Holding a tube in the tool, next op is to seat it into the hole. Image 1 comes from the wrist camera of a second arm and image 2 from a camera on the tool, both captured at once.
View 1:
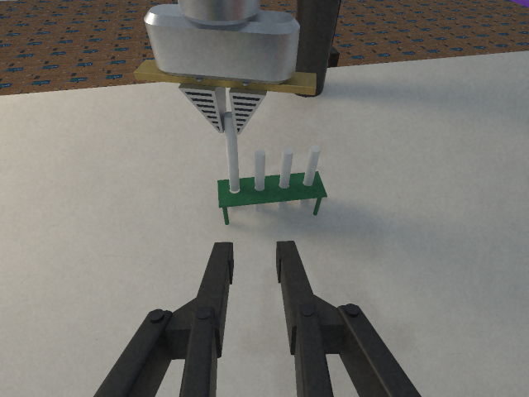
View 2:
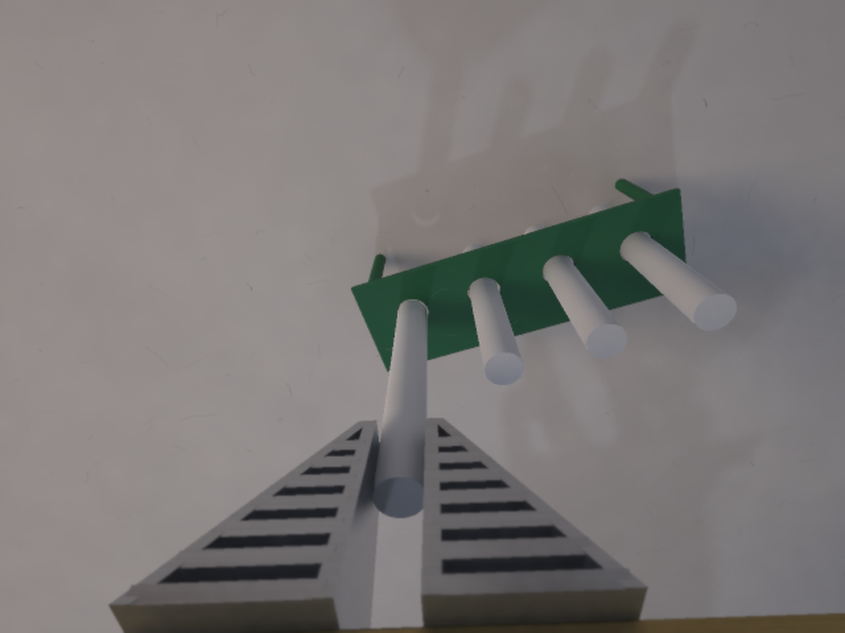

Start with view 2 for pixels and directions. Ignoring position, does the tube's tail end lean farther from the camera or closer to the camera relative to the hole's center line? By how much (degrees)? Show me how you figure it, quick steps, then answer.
If it were straight, the tube would be seen about 27° from end-on
It's seen about 24° from end-on
Its tail end leans 27 - 24 = 3° closer to the camera, so its tip points farther from the camera
Answer: closer, 3°
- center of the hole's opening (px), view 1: (234, 189)
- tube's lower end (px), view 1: (234, 188)
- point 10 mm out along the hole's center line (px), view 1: (234, 183)
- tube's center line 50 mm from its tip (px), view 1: (232, 151)
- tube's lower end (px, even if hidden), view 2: (412, 311)
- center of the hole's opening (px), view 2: (412, 313)
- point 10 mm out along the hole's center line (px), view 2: (411, 326)
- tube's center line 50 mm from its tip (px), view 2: (407, 387)
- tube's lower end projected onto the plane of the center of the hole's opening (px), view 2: (412, 311)
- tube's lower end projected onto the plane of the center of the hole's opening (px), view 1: (234, 188)
